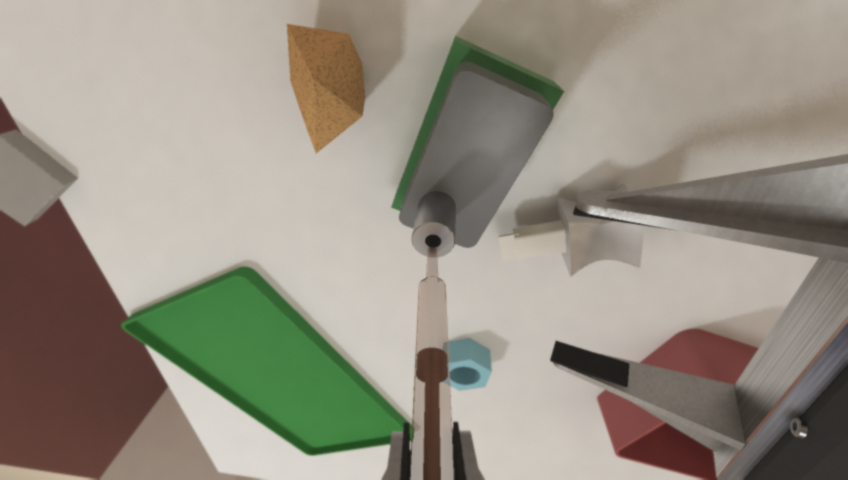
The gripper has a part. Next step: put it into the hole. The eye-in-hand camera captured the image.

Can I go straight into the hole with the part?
No. Tilt the part's back end 4.1° left, pivoting on its leading end. Shift the part 0.5 cm toward the camera. Then slide it straight in.

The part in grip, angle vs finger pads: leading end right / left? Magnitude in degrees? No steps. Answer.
Right, 1.8°
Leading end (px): (432, 250)
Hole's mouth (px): (433, 241)
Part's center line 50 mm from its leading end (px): (432, 355)
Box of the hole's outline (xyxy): [424, 234, 441, 247]
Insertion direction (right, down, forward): [0.09, -0.59, 0.81]
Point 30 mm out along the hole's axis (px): (427, 293)

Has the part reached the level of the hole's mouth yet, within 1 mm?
Yes
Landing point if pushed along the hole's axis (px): (432, 250)
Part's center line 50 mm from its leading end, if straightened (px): (420, 352)
